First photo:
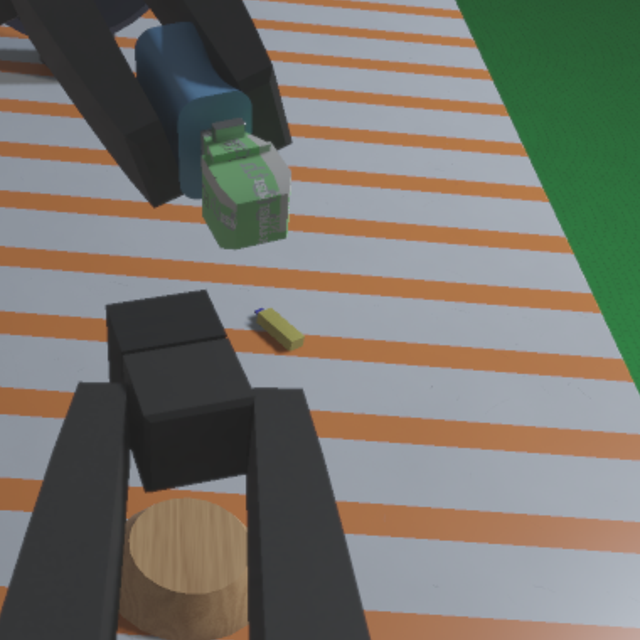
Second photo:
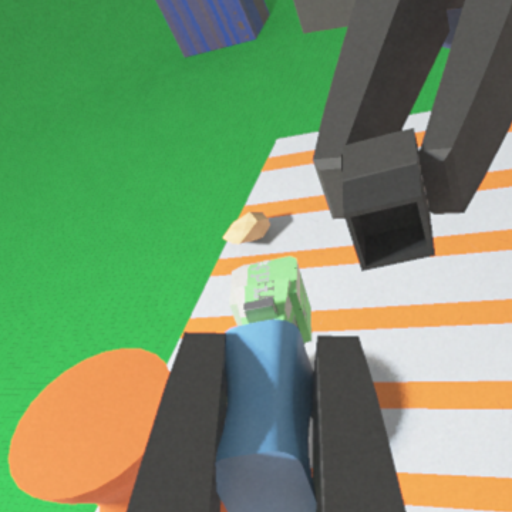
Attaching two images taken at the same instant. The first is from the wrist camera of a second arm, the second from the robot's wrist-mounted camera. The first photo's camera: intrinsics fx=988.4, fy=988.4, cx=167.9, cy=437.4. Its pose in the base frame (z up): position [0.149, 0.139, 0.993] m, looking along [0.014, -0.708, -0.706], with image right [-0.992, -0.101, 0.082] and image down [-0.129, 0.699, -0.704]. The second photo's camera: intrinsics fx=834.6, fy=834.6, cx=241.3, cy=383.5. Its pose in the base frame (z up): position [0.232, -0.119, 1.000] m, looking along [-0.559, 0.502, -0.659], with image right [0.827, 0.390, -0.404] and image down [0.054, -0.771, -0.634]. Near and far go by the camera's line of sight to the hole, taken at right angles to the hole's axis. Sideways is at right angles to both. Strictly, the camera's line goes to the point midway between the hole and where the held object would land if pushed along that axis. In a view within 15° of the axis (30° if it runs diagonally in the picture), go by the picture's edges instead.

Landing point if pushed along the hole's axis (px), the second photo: (276, 229)
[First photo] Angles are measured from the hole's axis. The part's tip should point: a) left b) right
a
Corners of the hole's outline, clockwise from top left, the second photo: (350, 217), (416, 201), (429, 252), (365, 266)
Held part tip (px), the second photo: (272, 278)
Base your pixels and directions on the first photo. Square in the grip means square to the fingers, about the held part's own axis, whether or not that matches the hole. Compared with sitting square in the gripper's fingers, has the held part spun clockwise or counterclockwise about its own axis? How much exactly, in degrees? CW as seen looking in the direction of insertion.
16° counterclockwise
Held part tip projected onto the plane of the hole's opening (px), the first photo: (292, 275)
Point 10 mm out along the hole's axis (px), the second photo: (392, 265)
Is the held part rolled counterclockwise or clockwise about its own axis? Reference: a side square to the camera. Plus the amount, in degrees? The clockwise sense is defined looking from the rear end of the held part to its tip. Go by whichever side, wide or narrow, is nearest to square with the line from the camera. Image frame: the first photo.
27° counterclockwise
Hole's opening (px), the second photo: (390, 235)
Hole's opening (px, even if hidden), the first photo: (156, 336)
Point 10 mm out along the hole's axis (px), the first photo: (142, 300)
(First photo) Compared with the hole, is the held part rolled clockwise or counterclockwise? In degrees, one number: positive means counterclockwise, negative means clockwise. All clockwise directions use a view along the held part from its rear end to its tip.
-3
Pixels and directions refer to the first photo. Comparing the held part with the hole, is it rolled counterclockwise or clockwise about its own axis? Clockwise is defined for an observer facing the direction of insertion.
Clockwise
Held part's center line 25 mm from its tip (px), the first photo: (216, 149)
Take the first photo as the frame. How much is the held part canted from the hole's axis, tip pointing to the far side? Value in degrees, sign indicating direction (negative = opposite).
2
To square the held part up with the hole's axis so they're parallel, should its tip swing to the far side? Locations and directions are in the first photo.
No
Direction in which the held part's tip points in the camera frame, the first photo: [0.29, 0.71, -0.65]
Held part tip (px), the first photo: (262, 221)
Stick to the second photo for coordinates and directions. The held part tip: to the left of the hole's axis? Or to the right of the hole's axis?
Left
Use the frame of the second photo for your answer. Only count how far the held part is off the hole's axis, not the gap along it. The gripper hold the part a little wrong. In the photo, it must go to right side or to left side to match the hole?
Right side
